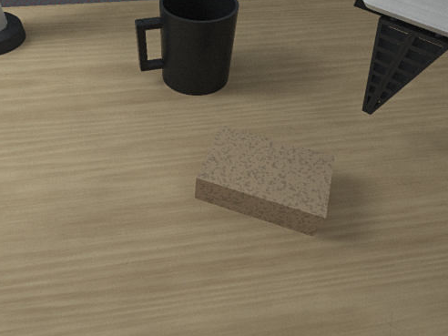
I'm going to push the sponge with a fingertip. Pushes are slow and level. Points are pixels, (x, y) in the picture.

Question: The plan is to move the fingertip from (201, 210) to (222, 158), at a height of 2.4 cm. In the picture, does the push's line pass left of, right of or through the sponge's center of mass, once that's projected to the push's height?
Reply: Left of it

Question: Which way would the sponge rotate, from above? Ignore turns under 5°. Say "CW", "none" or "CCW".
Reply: CW
